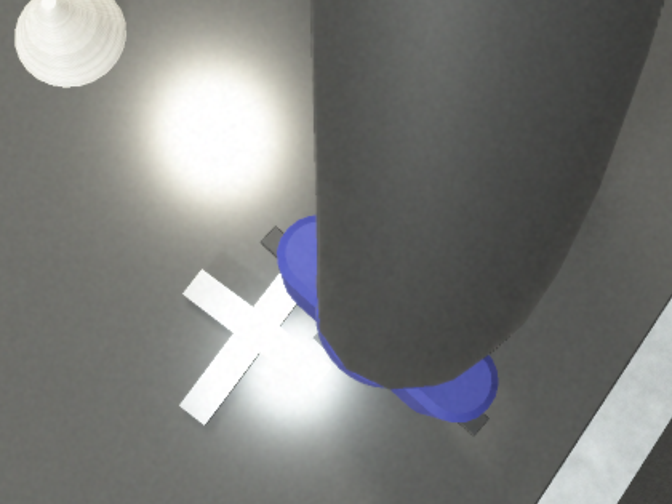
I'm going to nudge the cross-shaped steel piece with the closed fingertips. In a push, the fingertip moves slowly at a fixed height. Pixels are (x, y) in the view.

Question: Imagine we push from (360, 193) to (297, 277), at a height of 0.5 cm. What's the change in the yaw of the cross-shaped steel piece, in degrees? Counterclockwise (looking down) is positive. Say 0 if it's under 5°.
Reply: 0

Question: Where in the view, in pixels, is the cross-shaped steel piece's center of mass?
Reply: (257, 330)
